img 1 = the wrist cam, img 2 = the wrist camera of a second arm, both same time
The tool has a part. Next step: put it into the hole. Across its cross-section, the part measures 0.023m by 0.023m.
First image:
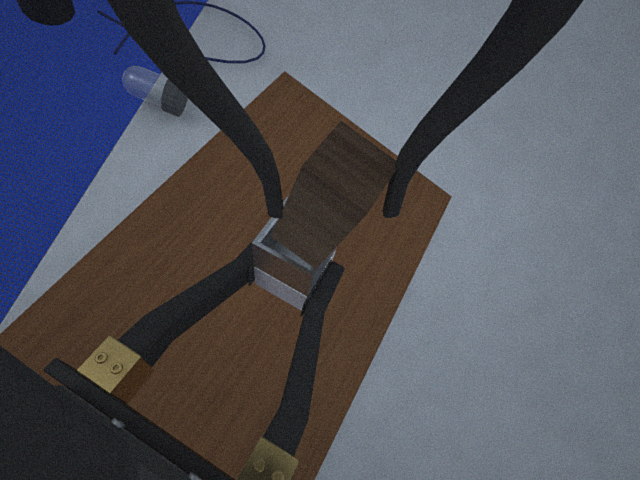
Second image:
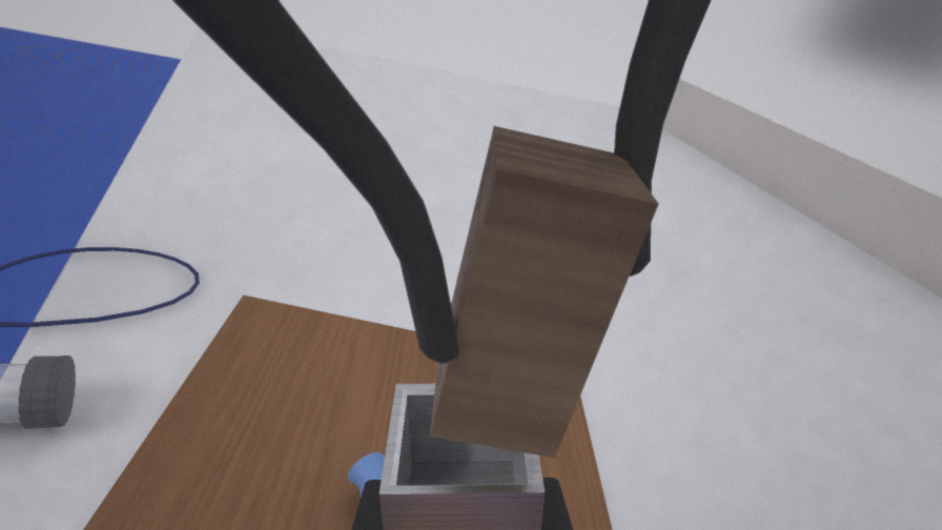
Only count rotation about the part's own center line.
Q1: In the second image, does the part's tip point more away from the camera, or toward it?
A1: away

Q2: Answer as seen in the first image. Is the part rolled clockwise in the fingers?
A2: yes

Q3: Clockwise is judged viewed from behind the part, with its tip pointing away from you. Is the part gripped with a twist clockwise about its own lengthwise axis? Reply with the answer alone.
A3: yes
